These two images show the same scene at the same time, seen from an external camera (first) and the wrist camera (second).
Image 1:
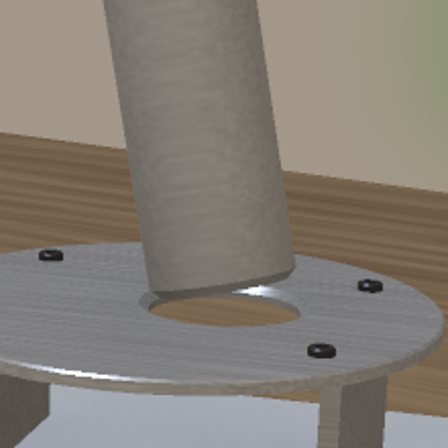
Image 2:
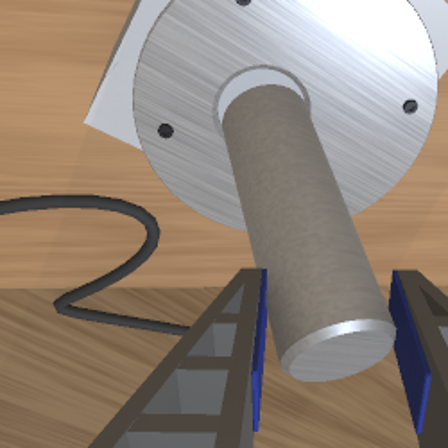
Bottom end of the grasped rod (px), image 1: (224, 287)
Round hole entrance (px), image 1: (224, 303)
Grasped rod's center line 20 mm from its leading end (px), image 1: (203, 154)
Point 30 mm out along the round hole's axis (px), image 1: (233, 104)
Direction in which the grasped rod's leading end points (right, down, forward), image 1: [0.16, 0.97, 0.20]
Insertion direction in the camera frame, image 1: [-0.03, 0.93, 0.36]
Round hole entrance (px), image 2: (262, 113)
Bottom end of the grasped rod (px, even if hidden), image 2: (264, 117)
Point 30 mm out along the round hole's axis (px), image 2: (272, 175)
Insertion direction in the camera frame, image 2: [-0.11, -0.63, 0.77]
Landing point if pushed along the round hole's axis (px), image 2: (263, 113)
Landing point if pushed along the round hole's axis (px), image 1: (223, 303)
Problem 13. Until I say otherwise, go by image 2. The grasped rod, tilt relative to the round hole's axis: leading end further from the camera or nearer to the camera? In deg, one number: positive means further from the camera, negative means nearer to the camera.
-13
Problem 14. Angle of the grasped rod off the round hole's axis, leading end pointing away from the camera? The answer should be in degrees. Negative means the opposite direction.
-13
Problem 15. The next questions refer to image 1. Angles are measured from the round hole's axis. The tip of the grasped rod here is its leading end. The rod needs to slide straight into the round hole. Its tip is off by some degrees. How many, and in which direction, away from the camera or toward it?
9 degrees, toward the camera.
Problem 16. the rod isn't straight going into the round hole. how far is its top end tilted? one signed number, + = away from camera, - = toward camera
+9°
